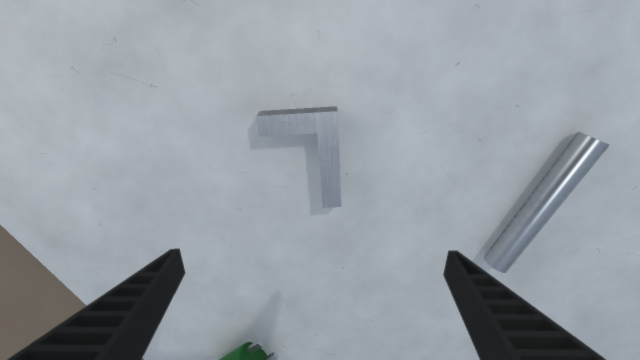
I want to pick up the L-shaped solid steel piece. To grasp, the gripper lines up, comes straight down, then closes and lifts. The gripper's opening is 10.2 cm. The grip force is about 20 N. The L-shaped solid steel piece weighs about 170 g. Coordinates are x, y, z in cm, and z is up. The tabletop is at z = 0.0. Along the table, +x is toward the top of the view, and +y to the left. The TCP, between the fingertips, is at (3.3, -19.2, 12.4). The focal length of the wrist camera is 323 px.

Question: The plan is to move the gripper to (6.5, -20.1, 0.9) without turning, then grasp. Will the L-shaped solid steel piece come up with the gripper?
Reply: No
